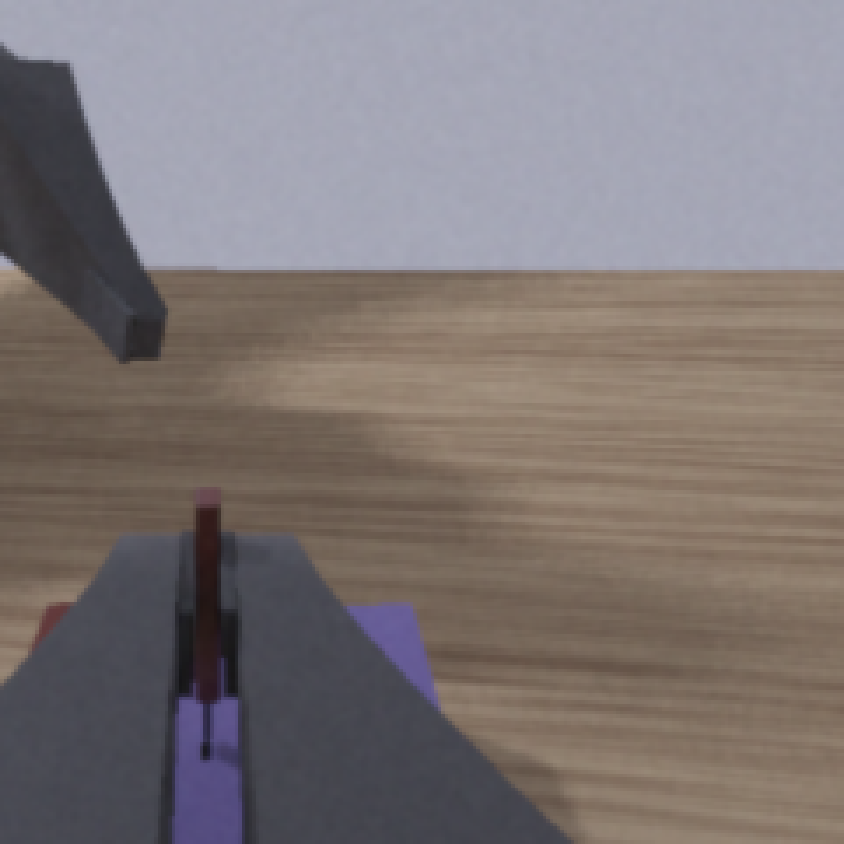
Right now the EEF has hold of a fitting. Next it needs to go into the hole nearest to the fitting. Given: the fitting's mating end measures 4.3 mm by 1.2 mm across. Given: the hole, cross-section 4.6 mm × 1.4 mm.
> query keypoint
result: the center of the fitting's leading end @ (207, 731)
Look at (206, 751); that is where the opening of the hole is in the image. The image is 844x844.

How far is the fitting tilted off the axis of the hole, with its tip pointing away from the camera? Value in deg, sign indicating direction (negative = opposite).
0

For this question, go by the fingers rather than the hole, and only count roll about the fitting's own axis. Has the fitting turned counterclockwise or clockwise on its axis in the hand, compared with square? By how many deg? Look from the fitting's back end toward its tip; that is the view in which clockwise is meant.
Can't tell exactly from this view: somewhere between 14 degrees clockwise and 30 degrees counterclockwise. I'd look again from closer, or from another side.

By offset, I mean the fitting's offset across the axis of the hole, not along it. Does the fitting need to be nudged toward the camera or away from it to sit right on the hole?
Toward it

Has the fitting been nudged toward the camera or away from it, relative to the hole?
Away from it

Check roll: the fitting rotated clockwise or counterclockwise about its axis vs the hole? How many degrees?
Can't tell exactly from this view: probably between 28 degrees clockwise and 16 degrees counterclockwise. A closer look or another angle would help.

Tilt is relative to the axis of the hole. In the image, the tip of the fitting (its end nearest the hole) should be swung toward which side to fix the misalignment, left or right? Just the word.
right

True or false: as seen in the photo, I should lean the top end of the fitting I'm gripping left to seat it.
True
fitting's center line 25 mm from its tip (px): (207, 536)
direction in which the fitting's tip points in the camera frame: [0.00, 0.97, 0.25]
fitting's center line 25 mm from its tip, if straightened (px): (198, 536)
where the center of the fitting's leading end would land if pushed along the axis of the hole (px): (208, 743)
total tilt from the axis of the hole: 2 degrees
